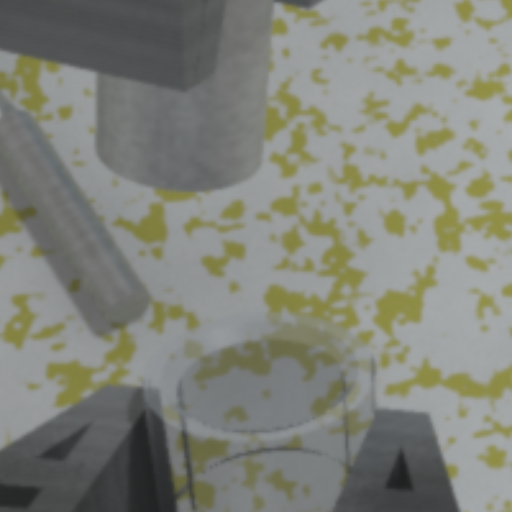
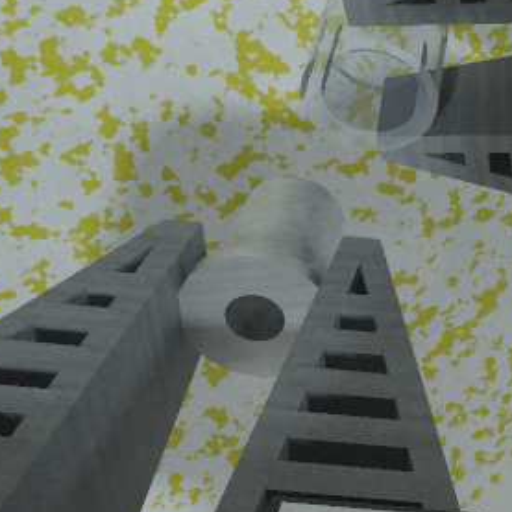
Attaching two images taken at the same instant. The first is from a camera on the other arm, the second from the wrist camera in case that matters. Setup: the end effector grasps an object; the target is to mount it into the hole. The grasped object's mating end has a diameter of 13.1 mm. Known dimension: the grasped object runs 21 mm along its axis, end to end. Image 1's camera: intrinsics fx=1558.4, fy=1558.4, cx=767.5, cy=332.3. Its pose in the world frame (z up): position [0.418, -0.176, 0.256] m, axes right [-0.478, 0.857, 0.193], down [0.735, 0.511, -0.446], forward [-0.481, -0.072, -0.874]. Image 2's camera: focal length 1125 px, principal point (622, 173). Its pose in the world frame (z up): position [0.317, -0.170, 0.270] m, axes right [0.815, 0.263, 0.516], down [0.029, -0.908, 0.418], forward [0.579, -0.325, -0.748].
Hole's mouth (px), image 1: (261, 373)
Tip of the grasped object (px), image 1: (180, 151)
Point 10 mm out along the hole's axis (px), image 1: (251, 271)
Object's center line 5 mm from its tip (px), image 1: (182, 98)
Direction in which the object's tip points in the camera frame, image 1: [-0.24, 0.81, 0.53]
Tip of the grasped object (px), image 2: (294, 218)
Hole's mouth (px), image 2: (369, 97)
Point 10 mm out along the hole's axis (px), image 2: (360, 140)
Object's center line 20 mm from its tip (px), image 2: (257, 311)
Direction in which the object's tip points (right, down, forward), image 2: [-0.03, -0.51, 0.86]
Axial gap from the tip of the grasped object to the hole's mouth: 15 mm
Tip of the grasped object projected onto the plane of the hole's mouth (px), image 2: (313, 150)
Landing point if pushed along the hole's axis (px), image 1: (197, 302)

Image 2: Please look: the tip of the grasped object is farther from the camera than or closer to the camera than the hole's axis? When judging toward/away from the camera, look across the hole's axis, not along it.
Farther

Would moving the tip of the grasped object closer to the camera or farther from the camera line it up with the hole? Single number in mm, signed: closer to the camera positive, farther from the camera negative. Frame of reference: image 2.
11

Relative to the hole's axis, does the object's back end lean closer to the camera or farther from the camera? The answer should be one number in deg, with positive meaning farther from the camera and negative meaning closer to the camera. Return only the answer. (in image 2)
-7

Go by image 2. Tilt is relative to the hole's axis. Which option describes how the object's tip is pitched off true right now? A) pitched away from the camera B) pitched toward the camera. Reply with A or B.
A

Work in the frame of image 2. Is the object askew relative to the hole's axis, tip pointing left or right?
Right

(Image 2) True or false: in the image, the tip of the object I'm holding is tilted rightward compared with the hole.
True

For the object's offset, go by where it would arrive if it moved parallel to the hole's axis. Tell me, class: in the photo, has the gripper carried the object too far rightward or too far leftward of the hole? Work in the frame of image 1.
It has carried it too far leftward.

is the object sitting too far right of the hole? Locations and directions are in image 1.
no
